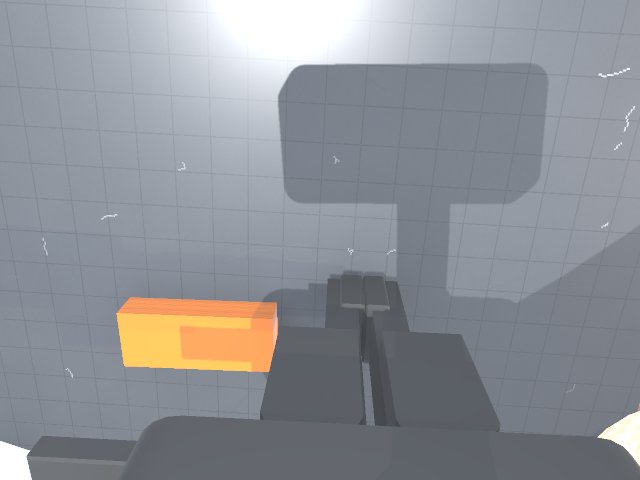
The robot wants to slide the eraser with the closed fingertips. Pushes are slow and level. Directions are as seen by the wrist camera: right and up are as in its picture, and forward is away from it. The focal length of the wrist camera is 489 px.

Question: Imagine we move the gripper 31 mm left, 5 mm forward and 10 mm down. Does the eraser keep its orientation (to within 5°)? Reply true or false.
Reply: true
